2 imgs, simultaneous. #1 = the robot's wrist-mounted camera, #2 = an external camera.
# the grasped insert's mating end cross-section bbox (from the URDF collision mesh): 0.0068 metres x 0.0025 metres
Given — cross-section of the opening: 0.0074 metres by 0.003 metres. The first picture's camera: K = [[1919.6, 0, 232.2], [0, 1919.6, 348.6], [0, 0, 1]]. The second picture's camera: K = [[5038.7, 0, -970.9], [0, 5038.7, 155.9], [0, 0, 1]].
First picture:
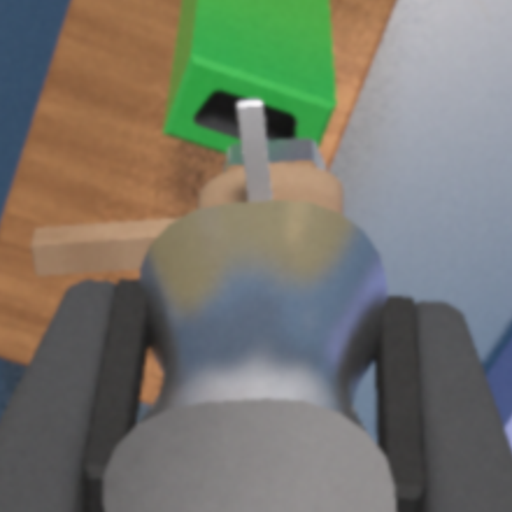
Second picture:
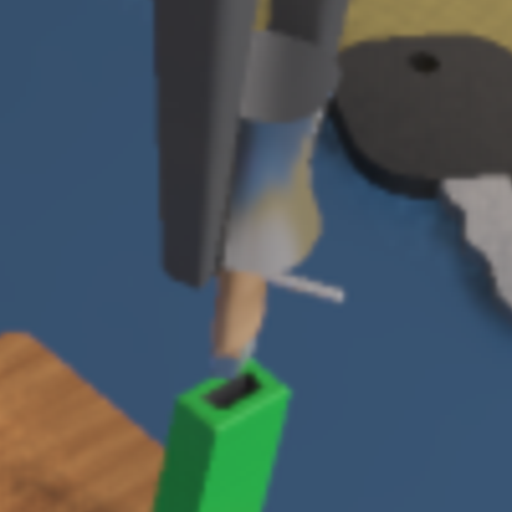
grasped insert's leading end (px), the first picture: (273, 156)
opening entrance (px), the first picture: (249, 120)
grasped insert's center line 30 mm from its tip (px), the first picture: (255, 424)
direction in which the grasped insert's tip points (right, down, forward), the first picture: [0.05, -0.55, 0.84]
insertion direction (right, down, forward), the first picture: [0.02, -0.47, 0.88]
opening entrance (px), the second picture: (233, 391)
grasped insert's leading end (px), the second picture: (233, 361)
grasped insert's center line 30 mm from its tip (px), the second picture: (258, 135)
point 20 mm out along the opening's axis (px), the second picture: (265, 254)
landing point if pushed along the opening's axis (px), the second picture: (224, 399)
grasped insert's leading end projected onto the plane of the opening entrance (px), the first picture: (273, 125)

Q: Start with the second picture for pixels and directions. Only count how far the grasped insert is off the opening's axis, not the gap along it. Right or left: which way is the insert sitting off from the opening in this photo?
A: left

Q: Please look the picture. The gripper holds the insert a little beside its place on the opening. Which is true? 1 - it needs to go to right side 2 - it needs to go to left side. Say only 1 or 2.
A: 1

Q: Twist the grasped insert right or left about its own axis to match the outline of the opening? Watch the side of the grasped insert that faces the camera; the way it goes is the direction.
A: left

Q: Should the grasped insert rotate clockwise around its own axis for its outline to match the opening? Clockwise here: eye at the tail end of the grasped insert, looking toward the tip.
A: yes

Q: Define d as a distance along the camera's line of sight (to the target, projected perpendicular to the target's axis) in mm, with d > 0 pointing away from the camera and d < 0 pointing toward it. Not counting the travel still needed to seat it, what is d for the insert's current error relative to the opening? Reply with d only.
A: -1

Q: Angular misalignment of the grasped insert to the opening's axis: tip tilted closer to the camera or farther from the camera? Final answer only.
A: closer

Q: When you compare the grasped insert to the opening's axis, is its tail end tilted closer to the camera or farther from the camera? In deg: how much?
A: farther, 3°

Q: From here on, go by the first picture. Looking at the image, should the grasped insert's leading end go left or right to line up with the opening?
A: left

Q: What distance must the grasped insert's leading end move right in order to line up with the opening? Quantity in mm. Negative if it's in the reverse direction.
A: -2
